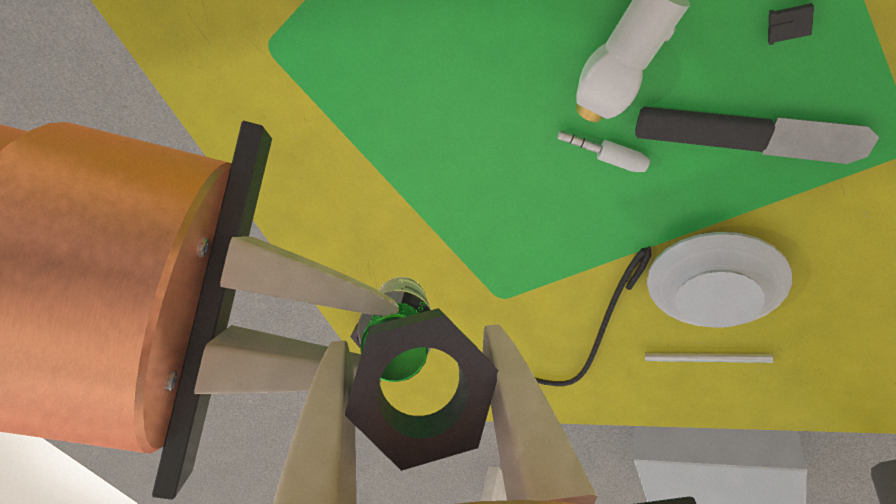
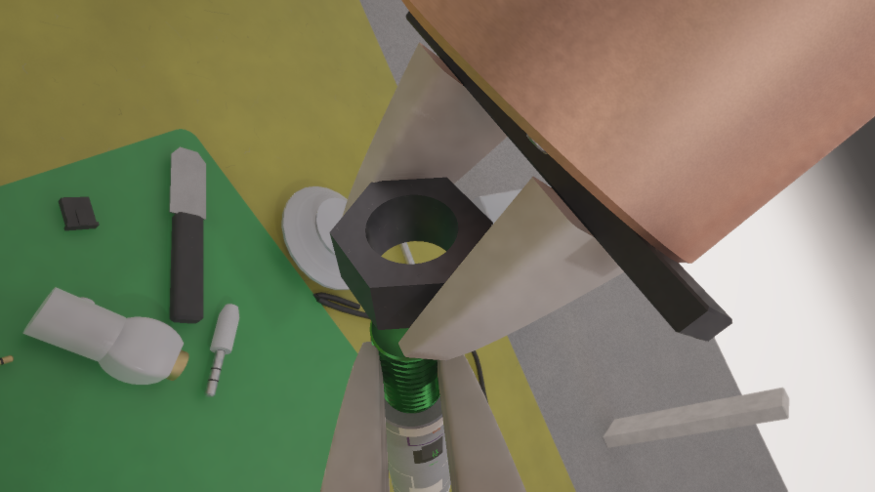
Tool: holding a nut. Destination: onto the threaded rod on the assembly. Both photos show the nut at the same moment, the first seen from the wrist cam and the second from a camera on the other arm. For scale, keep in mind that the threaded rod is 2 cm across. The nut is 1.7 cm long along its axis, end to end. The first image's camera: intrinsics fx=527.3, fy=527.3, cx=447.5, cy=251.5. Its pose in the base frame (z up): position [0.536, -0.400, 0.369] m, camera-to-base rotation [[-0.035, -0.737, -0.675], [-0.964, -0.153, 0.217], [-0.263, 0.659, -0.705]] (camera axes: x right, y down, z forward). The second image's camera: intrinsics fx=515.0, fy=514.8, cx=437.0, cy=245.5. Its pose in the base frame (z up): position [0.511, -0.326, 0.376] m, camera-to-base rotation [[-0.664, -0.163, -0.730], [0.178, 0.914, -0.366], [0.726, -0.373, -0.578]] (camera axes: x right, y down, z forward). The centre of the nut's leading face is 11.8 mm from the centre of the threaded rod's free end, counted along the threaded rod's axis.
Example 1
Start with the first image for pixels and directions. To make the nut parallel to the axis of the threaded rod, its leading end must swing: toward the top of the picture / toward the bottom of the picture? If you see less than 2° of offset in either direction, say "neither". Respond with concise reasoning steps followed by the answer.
Leading end at (419, 375)
10 mm back along its center line: (421, 385)
If it were straight, that would be at (420, 385)
The difference has a component of 0.0 px toward the bottom of the picture
At about 4.1 px/mm, that's 0.0 / 4.1 = 0.0 mm
Its rear end leans asin(0.0 / 10) = 0° that way
=> neither
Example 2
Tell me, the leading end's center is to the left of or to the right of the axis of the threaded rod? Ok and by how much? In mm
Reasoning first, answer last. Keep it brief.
Leading end at (419, 375), threaded rod at (394, 348)
Gap along the axis ≈ 11.8 mm
Pushed straight on, it lands at (418, 366)
Its miss has a component of 24.5 px to the right
Scale that way ≈ 3.52 px/mm
Offset = 24.5 / 3.52 = 7.0 mm
=> right, 7.0 mm
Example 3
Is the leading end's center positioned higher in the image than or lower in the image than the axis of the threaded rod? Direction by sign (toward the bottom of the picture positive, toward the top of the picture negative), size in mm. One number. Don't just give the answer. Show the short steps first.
Leading end at (419, 375), threaded rod at (394, 348)
Gap along the axis ≈ 11.8 mm
Pushed straight on, it lands at (418, 366)
Its miss has a component of 17.9 px toward the bottom of the picture
Scale that way ≈ 3.51 px/mm
Offset = 17.9 / 3.51 = 5.1 mm
=> 5.1
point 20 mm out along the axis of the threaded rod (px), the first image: (392, 363)
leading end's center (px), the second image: (415, 272)
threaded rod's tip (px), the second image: (406, 325)
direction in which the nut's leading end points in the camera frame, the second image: [0.01, 0.64, 0.76]
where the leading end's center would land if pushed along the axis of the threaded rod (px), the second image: (416, 298)
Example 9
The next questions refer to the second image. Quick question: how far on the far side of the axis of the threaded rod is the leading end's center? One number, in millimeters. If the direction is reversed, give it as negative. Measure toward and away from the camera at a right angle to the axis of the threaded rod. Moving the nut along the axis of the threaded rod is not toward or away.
8.0
